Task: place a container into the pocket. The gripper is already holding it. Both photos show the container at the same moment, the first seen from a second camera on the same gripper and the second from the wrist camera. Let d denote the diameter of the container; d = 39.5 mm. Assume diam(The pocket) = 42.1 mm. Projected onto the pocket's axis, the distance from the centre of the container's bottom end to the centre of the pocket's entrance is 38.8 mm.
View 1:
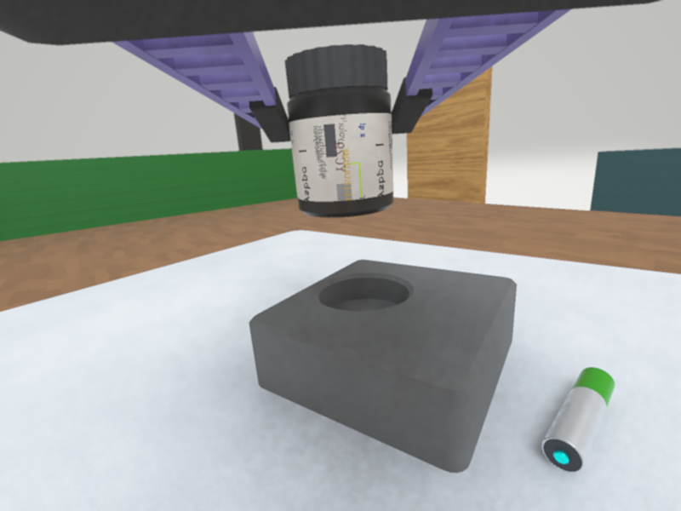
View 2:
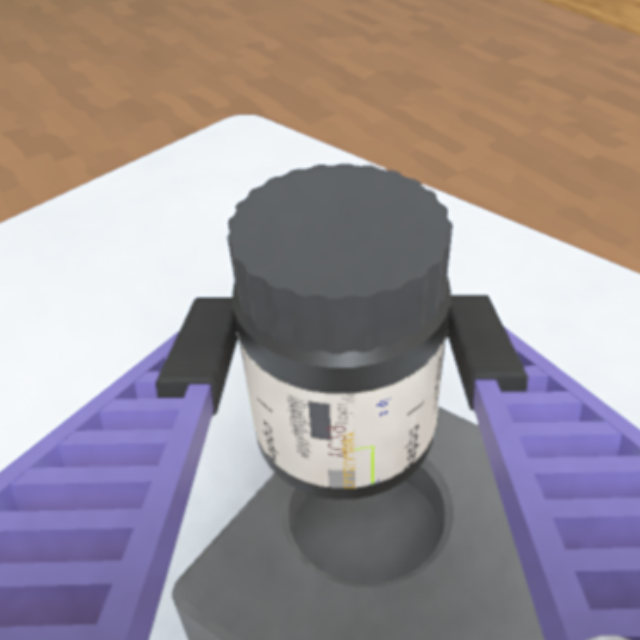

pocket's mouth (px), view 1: [363, 289]
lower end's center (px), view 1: [346, 208]
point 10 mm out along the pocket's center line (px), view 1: [362, 268]
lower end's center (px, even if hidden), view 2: [345, 426]
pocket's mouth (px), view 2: [367, 505]
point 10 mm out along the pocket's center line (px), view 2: [367, 483]
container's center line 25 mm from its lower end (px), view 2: [343, 349]
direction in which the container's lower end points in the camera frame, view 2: [-0.01, 0.71, 0.71]
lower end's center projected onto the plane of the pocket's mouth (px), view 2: [346, 521]
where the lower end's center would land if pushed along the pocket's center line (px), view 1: [351, 294]
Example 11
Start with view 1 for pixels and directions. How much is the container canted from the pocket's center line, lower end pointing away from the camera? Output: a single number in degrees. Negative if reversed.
+2.1
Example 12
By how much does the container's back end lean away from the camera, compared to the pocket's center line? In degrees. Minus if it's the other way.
-2.1
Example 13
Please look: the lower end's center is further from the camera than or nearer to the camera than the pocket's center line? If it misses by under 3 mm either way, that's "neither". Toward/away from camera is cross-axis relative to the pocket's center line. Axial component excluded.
nearer
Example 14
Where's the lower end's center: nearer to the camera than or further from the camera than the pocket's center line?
nearer
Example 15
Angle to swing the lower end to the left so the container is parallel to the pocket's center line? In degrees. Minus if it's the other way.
+0.5
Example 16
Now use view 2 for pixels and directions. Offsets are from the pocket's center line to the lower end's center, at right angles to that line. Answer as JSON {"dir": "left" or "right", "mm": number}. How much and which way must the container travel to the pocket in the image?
{"dir": "right", "mm": 5.3}
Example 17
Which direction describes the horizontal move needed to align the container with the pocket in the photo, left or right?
Right
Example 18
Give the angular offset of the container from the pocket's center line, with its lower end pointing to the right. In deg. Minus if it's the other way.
+0.5
